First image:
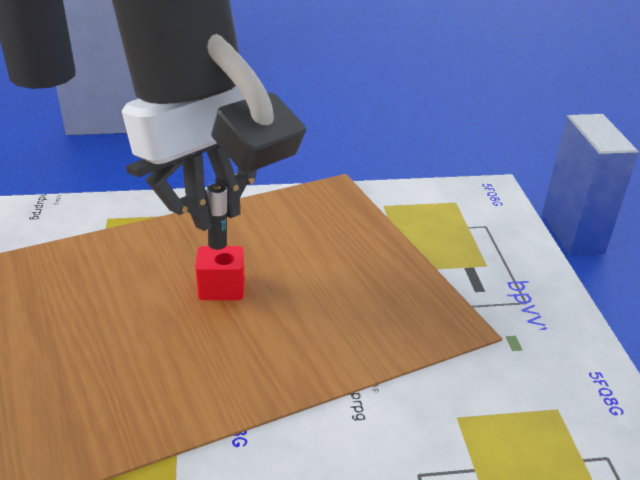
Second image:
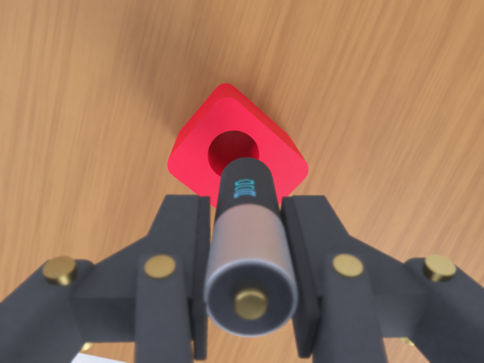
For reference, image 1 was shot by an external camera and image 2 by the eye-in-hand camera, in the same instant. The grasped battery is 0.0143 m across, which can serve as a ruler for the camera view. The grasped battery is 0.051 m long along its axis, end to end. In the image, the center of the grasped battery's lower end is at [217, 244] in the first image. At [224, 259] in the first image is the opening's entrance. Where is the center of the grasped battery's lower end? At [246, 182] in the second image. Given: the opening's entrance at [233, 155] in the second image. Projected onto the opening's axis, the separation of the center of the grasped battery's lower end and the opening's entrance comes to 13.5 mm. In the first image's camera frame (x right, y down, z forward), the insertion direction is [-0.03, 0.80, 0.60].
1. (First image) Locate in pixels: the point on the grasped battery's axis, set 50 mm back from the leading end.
[216, 188]
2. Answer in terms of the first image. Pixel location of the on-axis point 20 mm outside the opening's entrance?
[223, 238]
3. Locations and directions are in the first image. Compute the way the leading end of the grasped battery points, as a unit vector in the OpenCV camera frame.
[-0.07, 0.82, 0.57]
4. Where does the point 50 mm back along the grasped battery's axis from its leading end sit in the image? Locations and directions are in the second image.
[250, 301]
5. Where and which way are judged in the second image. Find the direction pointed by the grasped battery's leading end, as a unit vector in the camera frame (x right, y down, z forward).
[0.00, -0.36, 0.93]
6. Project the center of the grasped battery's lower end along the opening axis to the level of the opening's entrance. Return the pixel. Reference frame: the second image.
[243, 165]
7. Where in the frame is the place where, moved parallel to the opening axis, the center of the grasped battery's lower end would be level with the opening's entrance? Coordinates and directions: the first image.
[218, 258]
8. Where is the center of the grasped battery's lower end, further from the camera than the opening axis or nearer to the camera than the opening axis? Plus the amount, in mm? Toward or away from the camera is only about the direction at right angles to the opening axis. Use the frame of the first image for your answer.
Further, 0.8 mm
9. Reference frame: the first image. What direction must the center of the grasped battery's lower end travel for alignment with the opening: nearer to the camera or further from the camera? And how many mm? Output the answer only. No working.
Nearer, 0.8 mm
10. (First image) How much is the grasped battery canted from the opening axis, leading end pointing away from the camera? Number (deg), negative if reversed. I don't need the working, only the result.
-1
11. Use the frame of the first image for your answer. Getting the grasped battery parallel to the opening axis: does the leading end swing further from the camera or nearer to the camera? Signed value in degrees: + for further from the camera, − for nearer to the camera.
+1
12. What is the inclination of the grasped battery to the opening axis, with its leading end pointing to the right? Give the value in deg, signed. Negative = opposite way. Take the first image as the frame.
-3
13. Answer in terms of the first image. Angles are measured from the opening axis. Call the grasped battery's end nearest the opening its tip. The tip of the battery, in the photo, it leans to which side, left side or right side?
left
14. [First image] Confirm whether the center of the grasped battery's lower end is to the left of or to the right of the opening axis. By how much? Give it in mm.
Left, 4.4 mm
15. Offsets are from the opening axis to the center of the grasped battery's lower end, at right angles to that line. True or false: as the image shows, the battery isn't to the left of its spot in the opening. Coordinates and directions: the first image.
False
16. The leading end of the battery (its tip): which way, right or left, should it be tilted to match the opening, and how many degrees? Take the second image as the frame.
Left, 3°
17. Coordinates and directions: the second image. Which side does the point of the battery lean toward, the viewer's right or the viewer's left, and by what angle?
The viewer's right, 3°
